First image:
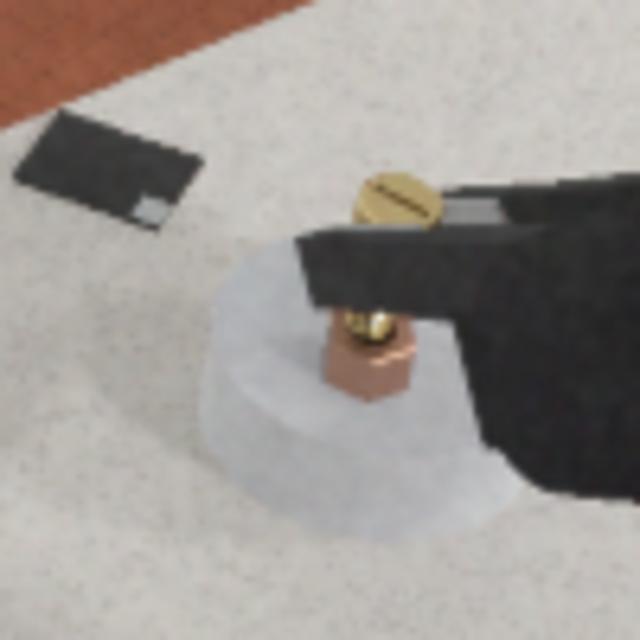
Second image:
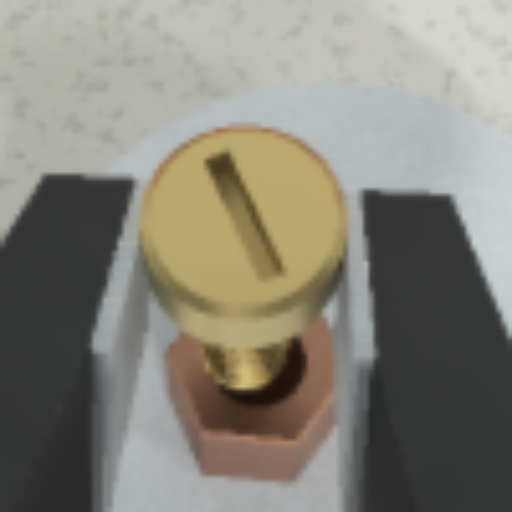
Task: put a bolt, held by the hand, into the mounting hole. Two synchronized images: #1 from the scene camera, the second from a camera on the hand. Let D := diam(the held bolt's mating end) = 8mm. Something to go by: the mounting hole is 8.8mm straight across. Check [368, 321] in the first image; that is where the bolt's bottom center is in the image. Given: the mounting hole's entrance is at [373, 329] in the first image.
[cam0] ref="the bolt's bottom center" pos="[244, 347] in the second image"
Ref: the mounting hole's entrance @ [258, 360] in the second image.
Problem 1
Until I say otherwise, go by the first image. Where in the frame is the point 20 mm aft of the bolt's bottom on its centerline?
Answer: [389, 244]
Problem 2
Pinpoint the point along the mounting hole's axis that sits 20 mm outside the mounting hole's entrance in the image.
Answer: [388, 244]
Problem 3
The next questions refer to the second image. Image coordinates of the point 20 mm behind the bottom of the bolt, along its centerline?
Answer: [244, 269]
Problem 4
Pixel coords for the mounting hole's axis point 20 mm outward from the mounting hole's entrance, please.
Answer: [263, 260]
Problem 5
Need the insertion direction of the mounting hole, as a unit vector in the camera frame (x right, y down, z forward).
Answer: [-0.05, 0.59, 0.81]
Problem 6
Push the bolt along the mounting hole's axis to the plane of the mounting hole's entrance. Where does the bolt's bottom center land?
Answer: [244, 357]
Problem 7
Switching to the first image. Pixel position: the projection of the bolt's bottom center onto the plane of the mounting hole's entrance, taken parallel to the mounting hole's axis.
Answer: [366, 330]
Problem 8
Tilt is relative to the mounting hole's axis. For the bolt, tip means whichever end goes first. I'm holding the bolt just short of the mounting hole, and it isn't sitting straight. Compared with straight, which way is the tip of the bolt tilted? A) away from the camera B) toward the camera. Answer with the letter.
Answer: A
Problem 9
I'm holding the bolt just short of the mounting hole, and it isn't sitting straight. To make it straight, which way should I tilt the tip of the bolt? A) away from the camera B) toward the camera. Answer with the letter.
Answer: B
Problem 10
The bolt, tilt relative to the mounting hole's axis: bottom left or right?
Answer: left
